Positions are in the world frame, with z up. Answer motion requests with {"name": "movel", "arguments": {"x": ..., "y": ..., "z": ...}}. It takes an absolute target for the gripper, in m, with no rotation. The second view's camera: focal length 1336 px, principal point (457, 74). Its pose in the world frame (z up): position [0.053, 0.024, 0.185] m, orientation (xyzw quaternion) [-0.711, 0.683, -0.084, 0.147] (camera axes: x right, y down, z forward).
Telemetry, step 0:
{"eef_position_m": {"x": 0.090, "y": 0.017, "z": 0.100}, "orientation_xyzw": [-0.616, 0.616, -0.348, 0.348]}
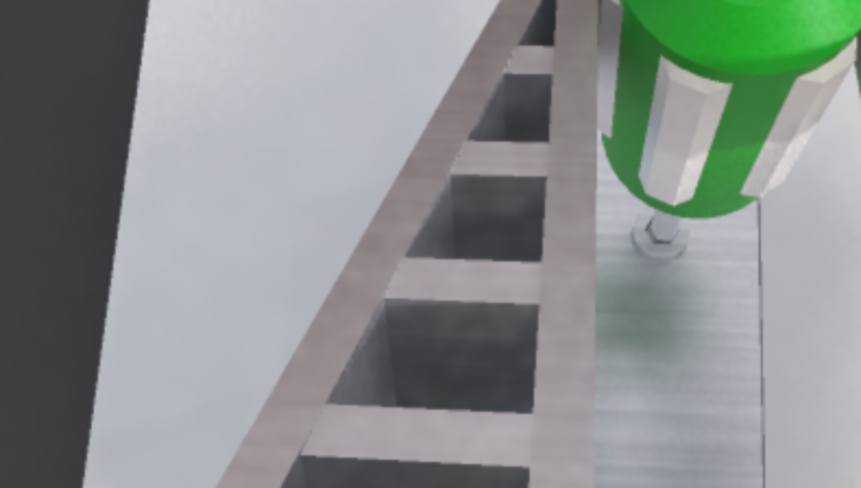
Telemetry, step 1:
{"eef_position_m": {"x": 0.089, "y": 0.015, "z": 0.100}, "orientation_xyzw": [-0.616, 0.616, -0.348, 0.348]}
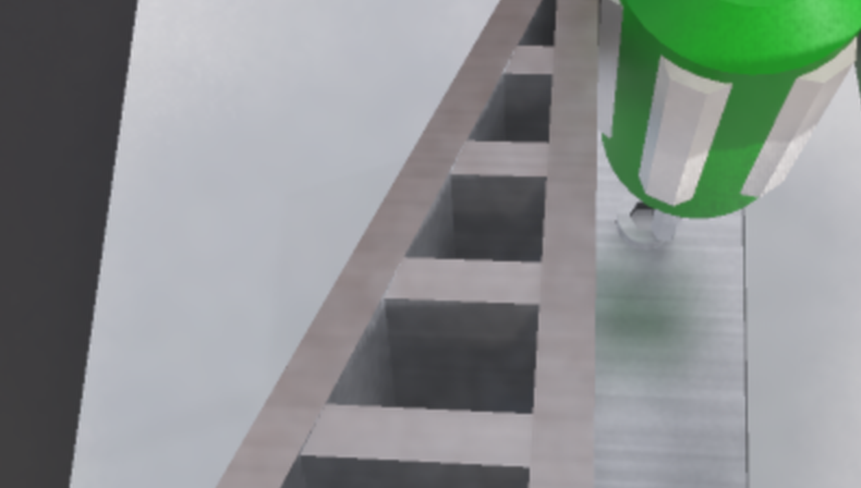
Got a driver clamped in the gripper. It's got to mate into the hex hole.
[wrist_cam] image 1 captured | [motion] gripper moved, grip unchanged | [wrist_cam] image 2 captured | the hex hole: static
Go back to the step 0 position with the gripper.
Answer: {"name": "movel", "arguments": {"x": 0.090, "y": 0.017, "z": 0.100}}
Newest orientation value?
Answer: [-0.616, 0.616, -0.348, 0.348]
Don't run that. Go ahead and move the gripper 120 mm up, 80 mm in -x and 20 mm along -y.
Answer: {"name": "movel", "arguments": {"x": 0.009, "y": -0.005, "z": 0.220}}
